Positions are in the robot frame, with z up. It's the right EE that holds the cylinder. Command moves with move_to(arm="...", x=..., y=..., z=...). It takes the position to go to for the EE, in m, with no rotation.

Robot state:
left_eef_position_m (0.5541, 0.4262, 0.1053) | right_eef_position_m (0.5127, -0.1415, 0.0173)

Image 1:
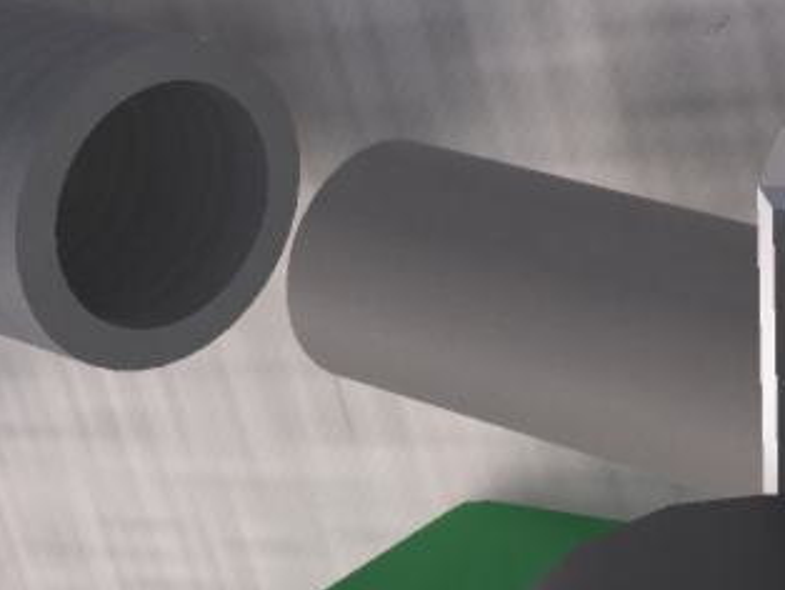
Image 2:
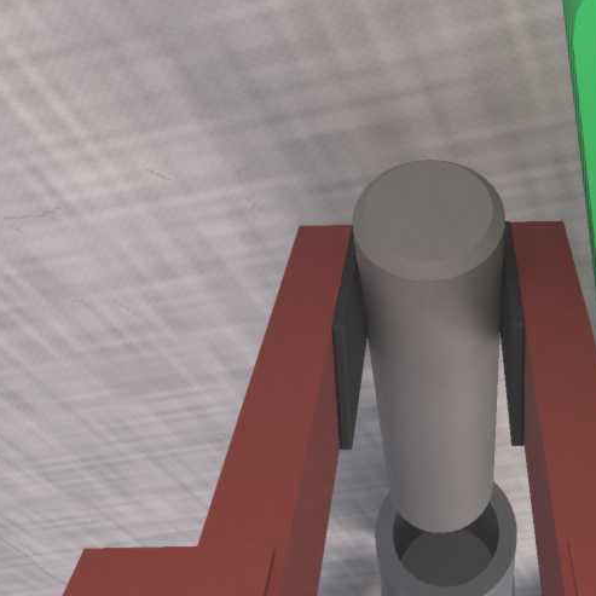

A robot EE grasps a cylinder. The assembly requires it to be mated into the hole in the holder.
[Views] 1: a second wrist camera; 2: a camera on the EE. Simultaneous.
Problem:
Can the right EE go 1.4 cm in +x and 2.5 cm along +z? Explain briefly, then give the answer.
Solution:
Now at (0.5127, -0.1415, 0.0173)
Move by (0.0140, 0.0000, 0.0250)
x: 0.5127 + 0.0140 = 0.5267
y: -0.1415 + 0.0000 = -0.1415
z: 0.0173 + 0.0250 = 0.0423
Answer: move_to(arm="right", x=0.5267, y=-0.1415, z=0.0423)
